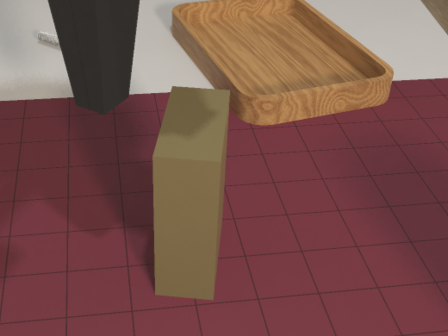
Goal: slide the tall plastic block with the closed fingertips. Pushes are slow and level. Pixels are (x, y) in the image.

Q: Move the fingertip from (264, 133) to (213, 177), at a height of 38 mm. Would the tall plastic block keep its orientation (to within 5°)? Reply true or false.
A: true
